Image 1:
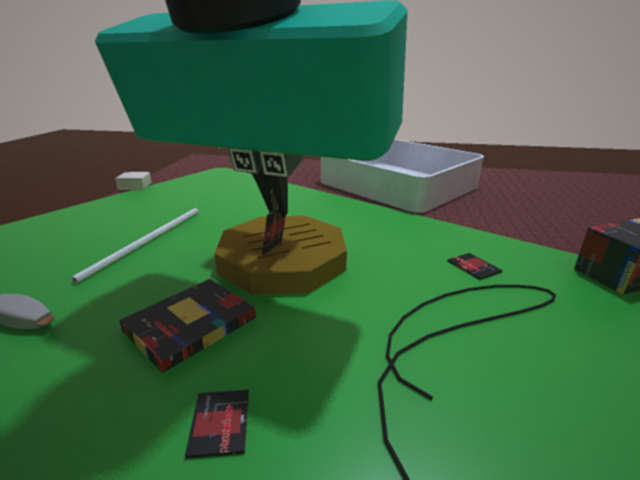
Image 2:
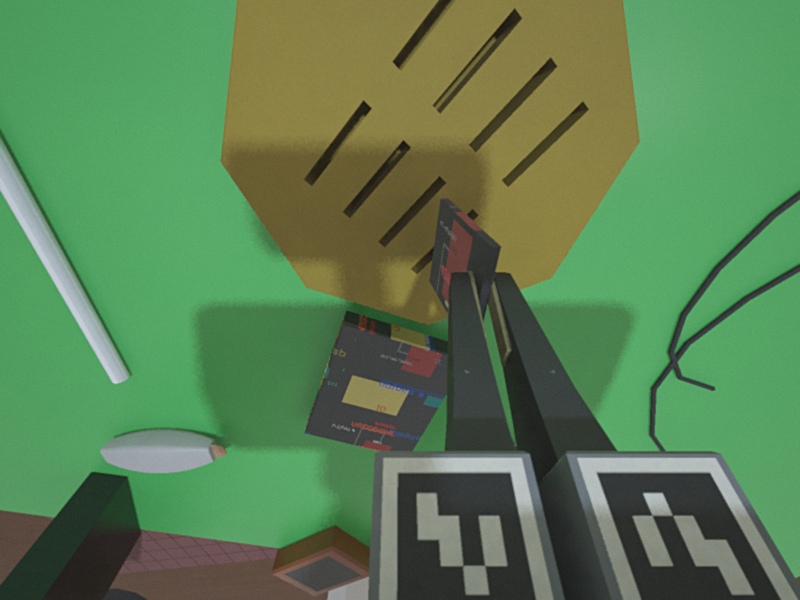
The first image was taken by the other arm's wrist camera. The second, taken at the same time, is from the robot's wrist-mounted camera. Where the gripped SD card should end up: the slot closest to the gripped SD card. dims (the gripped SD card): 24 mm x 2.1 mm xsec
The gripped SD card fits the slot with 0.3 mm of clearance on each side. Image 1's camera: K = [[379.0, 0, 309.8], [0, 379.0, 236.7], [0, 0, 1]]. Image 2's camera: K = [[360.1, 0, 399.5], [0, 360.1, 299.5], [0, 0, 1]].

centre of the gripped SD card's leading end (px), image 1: [272, 247]
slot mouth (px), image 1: [273, 254]
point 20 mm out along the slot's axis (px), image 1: [272, 229]
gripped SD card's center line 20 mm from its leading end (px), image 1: [275, 224]
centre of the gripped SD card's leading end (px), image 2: [437, 242]
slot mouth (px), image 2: [443, 243]
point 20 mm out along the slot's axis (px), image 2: [452, 274]
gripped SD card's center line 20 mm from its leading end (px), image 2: [463, 275]
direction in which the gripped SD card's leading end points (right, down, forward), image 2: [-0.20, -0.51, 0.84]
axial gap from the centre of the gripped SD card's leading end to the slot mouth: 4 mm
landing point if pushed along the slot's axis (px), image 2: [436, 236]
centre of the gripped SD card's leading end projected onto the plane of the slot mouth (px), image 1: [272, 252]
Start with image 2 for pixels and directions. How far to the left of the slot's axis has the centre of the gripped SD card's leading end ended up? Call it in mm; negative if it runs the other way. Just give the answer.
1
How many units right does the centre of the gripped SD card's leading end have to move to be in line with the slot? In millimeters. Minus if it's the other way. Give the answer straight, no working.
1
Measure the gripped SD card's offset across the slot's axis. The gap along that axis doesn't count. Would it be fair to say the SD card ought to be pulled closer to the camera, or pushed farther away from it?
pushed
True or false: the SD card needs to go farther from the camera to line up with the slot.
True
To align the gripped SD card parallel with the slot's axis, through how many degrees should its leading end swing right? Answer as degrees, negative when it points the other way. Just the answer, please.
11
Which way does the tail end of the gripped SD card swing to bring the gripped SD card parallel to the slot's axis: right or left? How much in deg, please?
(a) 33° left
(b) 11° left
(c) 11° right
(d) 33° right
b
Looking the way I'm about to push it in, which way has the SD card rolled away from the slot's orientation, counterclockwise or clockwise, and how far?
Counterclockwise, 38°.
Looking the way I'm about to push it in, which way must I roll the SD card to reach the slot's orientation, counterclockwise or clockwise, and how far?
Clockwise, 38°.
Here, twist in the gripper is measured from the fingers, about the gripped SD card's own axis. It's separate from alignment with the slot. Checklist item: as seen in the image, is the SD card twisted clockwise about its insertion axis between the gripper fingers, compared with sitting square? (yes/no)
Yes
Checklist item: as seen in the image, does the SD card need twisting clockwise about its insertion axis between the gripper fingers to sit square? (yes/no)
No
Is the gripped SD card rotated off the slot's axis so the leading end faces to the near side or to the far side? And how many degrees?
4° to the near side
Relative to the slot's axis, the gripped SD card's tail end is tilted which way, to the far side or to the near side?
far side
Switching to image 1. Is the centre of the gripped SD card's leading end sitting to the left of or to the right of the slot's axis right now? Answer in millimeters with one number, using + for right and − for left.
-1
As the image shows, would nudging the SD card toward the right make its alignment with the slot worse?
No
